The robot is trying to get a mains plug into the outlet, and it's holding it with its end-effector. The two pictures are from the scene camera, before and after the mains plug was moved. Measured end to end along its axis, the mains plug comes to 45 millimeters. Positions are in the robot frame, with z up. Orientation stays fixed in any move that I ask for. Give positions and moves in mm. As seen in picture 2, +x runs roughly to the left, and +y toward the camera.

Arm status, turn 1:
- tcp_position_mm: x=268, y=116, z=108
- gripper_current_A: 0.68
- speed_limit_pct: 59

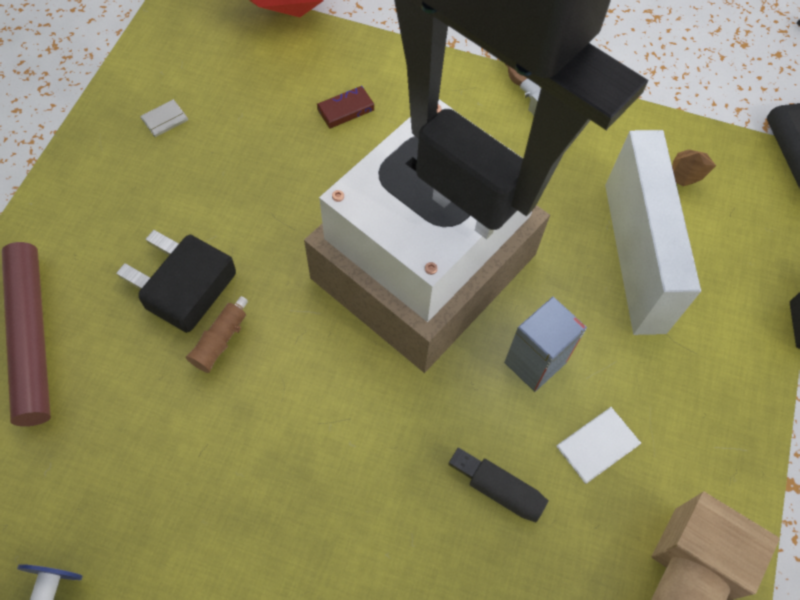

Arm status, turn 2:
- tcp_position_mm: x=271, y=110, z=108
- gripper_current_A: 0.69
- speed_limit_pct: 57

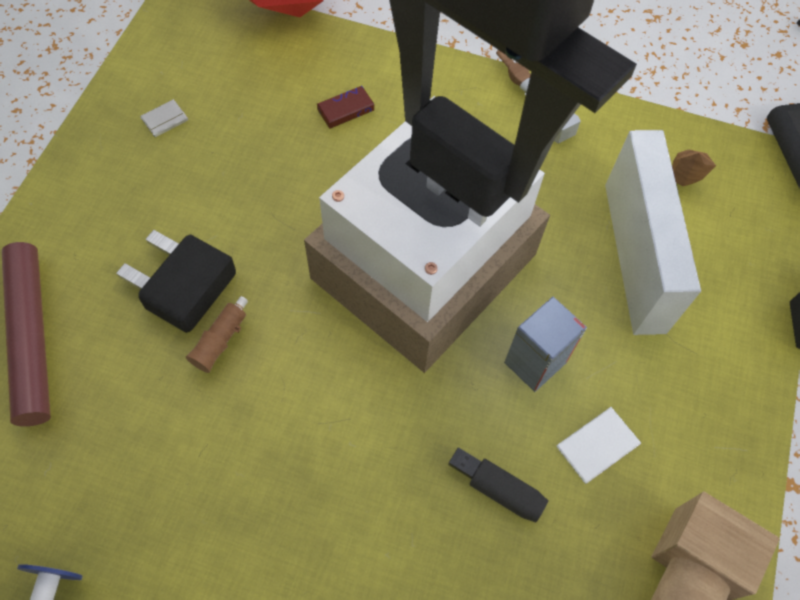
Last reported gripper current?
0.69 A

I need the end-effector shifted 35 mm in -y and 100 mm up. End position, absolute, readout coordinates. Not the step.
x=271, y=75, z=208
